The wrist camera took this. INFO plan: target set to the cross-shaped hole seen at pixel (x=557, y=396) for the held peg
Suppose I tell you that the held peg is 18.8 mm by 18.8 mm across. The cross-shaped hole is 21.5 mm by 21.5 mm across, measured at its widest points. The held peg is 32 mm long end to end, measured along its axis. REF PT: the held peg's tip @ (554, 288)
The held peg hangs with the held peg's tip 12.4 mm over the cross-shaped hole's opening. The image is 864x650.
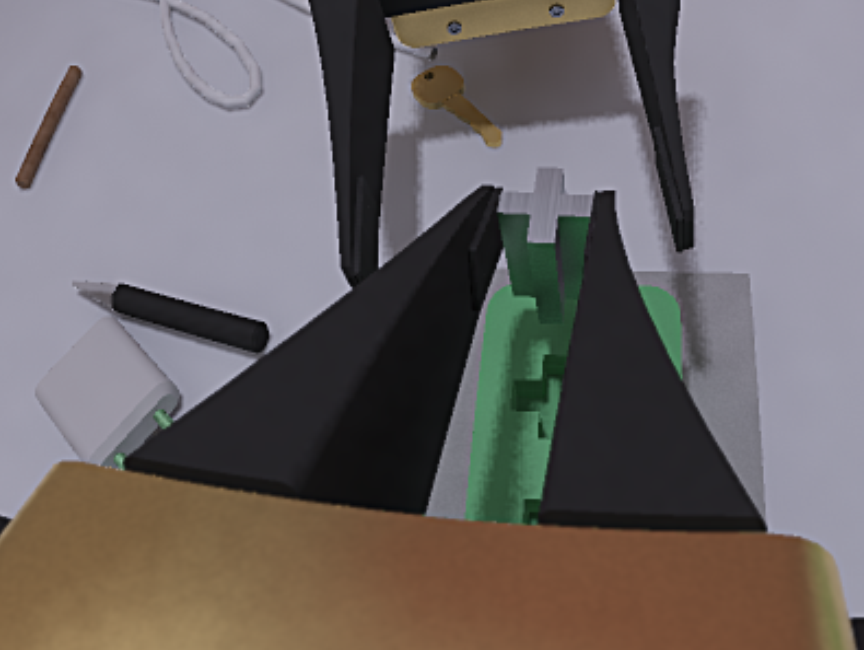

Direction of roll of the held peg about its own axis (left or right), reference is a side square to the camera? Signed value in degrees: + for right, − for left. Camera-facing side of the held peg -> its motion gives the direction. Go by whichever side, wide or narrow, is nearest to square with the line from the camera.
-11

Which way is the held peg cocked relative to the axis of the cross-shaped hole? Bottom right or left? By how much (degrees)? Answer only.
0°

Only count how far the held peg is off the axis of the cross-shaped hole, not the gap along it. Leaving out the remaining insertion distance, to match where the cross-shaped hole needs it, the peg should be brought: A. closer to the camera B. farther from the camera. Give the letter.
A

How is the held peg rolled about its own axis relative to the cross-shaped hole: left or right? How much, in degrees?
Left, 2°

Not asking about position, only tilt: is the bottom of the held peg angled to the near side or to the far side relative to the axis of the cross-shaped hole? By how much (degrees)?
0°
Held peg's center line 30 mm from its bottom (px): (546, 209)
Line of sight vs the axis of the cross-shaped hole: 24°
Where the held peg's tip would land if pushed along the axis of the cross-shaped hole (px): (557, 315)
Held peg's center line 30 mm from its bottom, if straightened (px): (545, 209)
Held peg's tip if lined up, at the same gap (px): (554, 373)
